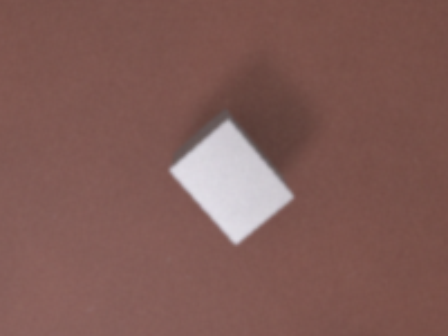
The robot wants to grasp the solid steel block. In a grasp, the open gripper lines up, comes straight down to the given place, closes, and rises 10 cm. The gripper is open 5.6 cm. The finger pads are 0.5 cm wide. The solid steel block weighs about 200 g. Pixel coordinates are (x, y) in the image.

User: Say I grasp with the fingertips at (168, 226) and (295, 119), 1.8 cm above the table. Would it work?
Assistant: Yes.
